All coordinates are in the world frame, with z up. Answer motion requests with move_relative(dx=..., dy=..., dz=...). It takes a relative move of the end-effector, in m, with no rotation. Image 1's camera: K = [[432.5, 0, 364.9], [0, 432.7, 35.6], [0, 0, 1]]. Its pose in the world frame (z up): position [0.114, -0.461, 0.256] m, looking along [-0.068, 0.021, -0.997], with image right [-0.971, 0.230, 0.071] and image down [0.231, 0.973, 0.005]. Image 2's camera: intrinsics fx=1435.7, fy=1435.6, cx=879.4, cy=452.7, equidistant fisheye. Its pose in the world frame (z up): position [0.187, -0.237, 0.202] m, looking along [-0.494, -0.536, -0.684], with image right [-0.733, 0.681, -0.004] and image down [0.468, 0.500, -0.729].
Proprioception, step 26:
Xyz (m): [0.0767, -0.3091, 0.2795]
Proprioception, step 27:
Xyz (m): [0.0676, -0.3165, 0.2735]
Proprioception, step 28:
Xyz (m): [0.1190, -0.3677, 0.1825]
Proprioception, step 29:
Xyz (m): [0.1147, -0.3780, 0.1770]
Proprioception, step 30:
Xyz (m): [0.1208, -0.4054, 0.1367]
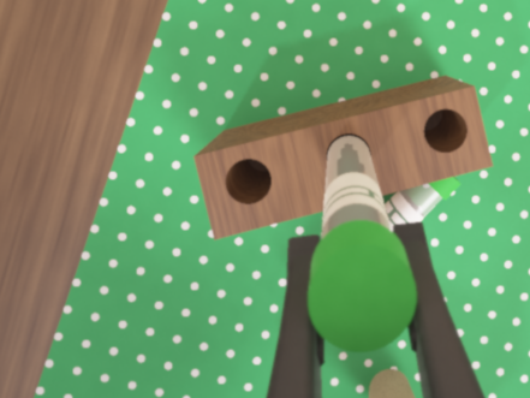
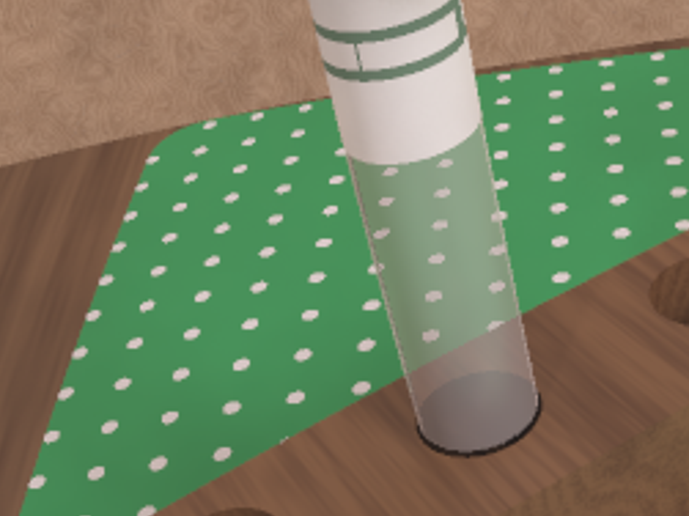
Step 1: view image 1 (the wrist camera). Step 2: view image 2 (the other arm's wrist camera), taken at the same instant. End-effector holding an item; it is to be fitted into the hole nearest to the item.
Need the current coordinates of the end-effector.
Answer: [0.1208, -0.4054, 0.1367]
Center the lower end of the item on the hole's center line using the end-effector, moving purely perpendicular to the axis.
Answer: move_relative(dx=-0.0001, dy=-0.0003, dz=0.0000)
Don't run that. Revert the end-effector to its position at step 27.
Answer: move_relative(dx=-0.0532, dy=0.0889, dz=0.1368)
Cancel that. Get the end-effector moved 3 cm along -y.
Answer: move_relative(dx=0.0000, dy=-0.0300, dz=0.0000)
